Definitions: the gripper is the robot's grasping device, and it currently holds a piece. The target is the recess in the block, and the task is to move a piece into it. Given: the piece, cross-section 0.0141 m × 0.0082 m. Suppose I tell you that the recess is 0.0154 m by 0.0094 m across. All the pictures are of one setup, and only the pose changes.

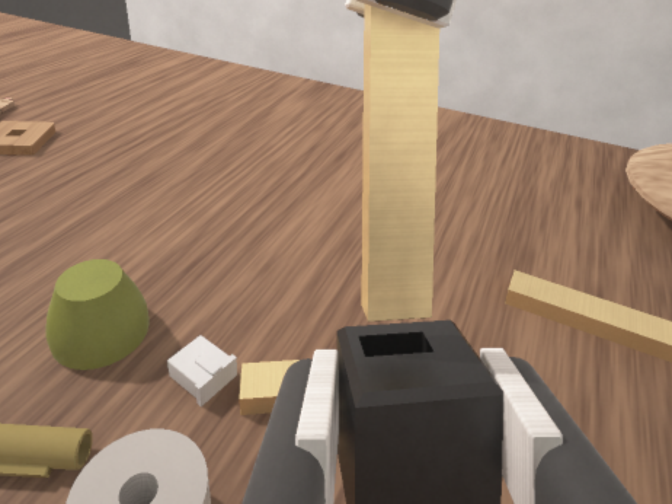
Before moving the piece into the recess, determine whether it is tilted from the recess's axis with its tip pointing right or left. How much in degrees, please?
0°

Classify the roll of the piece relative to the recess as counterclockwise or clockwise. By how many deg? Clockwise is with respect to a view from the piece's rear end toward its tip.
0°

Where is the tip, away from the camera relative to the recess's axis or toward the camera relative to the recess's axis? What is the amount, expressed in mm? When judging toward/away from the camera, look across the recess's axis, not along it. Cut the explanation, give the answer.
0.0 mm
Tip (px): [395, 311]
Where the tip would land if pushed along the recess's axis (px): [395, 343]

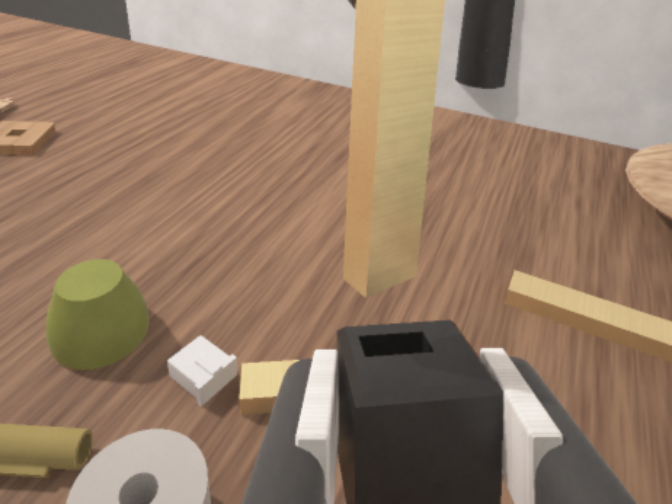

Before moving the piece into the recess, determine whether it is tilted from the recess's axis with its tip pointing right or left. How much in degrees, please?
3° left

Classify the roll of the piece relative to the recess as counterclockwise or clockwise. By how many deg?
29° counterclockwise

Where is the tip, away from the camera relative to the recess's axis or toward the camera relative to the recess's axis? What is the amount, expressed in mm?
0.9 mm toward
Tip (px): [379, 278]
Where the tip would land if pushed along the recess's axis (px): [378, 345]

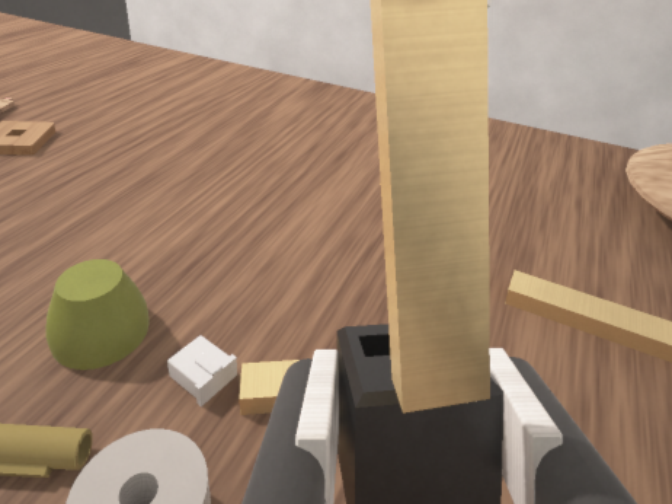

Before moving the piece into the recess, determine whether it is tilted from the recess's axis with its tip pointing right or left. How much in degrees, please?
3° right

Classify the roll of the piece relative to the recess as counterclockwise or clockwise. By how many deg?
1° clockwise

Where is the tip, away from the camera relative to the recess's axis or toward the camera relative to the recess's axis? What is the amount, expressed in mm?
30.8 mm toward
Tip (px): [439, 389]
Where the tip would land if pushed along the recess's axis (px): [437, 439]

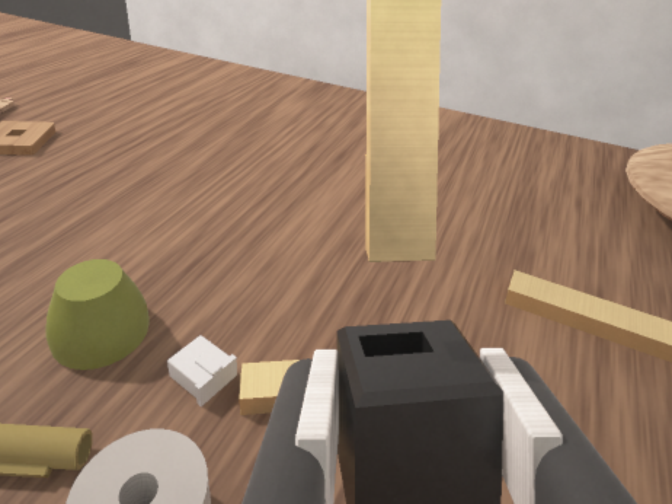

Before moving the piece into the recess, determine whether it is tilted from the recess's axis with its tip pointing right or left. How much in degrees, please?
0°

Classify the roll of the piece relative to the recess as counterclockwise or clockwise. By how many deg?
4° clockwise

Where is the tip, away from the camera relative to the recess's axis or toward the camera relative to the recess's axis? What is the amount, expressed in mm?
0.1 mm toward
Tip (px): [399, 255]
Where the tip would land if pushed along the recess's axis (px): [397, 344]

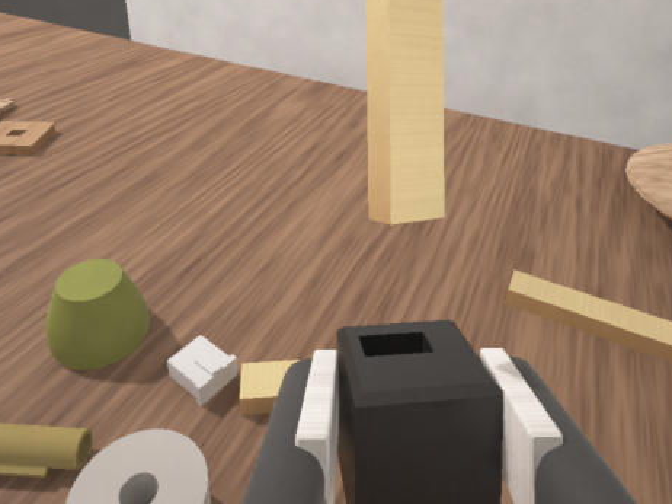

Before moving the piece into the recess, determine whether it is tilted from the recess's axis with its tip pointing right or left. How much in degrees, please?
2° right

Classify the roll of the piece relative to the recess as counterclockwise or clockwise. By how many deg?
23° counterclockwise

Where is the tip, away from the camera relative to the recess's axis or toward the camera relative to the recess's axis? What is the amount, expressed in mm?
1.2 mm toward
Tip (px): [406, 218]
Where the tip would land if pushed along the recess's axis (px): [403, 346]

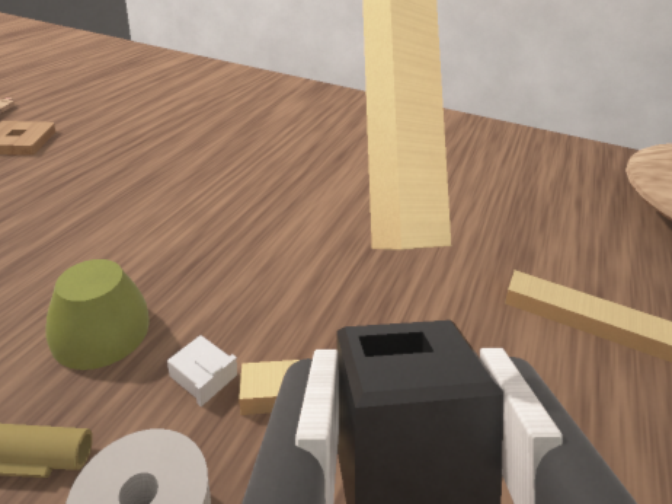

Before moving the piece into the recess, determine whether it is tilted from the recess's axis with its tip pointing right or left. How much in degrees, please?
4° right

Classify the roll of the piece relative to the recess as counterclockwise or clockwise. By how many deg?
32° counterclockwise

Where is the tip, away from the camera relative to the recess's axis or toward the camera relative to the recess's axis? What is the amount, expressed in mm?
10.7 mm toward
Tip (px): [412, 247]
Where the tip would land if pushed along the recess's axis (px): [409, 370]

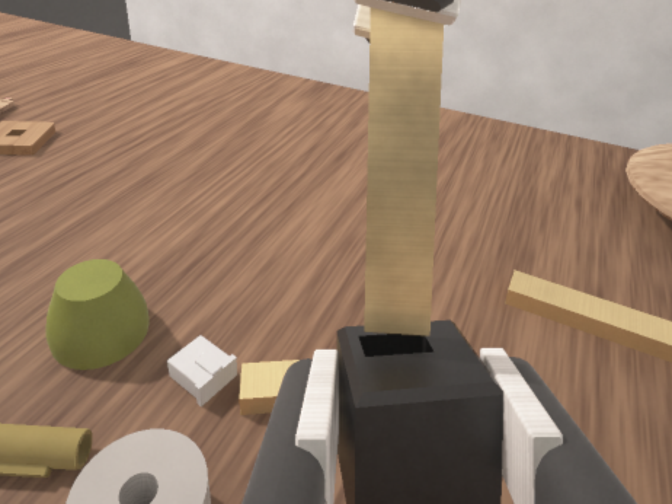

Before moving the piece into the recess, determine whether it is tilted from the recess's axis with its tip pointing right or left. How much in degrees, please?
1° left

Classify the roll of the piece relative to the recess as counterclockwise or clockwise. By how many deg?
14° clockwise

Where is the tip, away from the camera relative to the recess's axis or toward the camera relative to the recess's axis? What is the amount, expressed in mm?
0.2 mm toward
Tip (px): [397, 324]
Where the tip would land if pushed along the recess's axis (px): [396, 344]

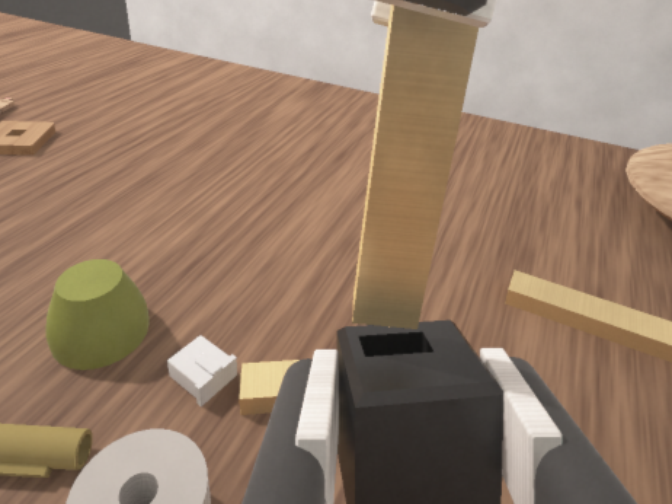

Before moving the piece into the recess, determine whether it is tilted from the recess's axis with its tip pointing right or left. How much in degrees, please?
7° left

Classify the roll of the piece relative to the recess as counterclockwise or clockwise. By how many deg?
9° clockwise

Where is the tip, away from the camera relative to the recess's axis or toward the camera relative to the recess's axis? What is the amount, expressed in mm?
0.7 mm toward
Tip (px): [384, 313]
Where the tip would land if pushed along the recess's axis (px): [383, 344]
